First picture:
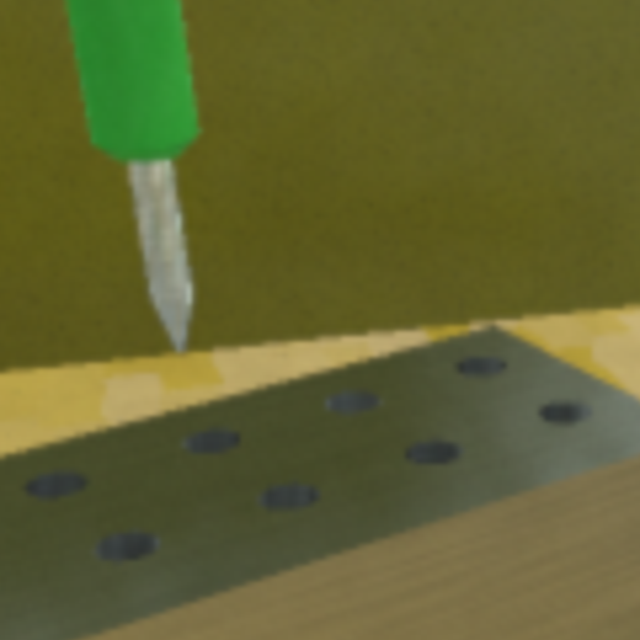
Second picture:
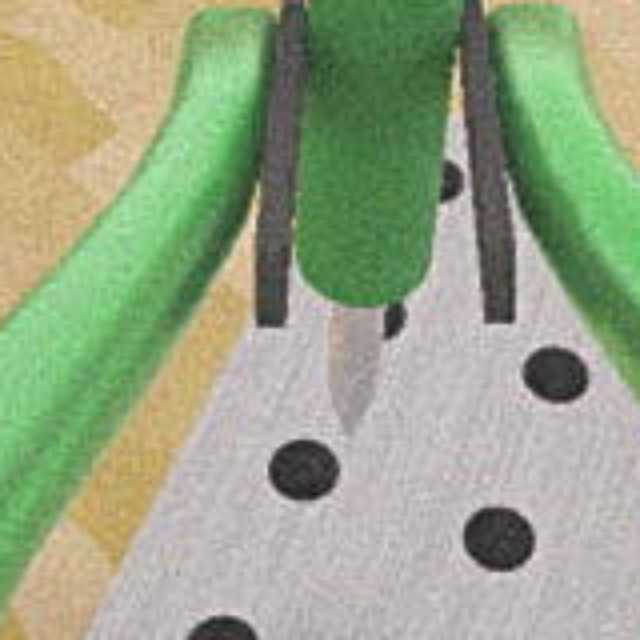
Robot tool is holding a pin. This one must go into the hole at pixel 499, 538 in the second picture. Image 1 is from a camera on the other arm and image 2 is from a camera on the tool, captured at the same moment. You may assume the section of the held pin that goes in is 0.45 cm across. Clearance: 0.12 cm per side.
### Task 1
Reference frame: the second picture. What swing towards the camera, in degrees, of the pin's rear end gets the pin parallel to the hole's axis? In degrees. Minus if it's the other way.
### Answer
-1.9
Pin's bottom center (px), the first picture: (180, 350)
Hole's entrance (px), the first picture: (288, 497)
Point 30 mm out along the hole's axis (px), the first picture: (262, 250)
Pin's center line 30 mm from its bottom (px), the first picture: (138, 95)
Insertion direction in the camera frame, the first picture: [-0.02, 0.89, 0.46]
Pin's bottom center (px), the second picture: (348, 432)
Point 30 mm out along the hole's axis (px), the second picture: (532, 334)
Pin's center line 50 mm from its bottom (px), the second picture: (381, 43)
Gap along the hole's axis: 15.0 mm
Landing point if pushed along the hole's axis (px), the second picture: (339, 529)
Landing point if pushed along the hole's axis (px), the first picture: (196, 466)
